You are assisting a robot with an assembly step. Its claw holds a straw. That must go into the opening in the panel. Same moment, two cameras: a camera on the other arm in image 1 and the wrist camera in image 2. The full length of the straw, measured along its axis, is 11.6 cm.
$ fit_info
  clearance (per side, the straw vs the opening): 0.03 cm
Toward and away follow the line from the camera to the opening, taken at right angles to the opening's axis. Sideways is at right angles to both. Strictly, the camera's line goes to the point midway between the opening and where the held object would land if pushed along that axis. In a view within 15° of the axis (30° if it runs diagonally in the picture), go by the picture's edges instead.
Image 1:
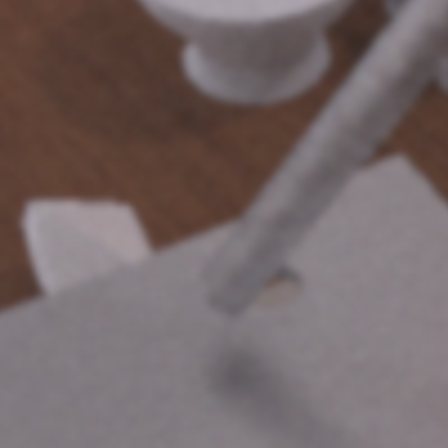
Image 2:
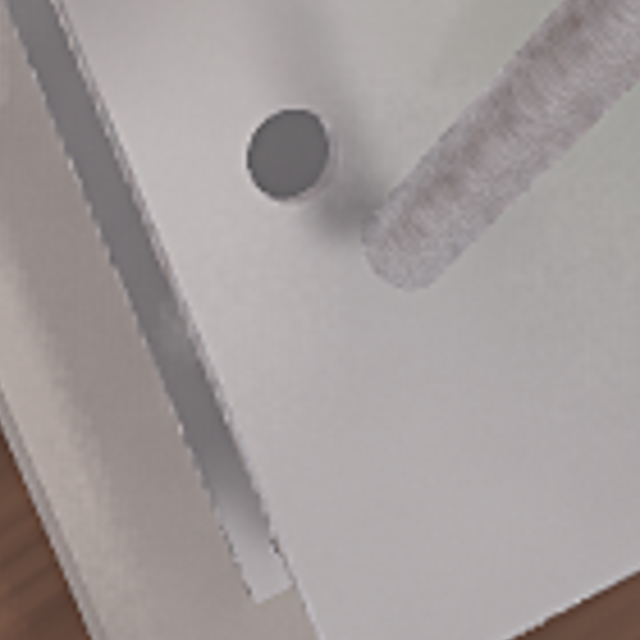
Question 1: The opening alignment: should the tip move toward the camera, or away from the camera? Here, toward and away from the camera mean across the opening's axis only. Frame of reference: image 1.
Away
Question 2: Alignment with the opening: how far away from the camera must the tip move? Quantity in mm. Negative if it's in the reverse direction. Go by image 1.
7.4
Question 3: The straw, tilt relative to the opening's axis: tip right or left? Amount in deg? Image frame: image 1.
Left, 32°
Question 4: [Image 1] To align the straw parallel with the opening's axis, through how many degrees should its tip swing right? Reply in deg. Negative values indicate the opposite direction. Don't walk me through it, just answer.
32
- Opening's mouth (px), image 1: [272, 285]
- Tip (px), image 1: [222, 291]
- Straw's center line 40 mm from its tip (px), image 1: [390, 77]
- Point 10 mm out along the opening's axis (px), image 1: [267, 232]
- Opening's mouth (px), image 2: [293, 156]
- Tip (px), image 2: [405, 246]
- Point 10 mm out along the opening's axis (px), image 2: [330, 177]
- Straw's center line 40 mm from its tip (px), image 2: [600, 40]
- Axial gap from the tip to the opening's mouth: 7.6 mm
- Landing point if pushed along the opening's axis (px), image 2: [374, 228]
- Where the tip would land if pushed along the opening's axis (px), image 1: [227, 331]
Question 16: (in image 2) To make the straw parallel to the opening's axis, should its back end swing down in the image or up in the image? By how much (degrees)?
Down, 28°
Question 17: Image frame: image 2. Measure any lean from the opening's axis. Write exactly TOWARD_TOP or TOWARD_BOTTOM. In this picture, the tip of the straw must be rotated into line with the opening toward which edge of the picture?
TOWARD_TOP
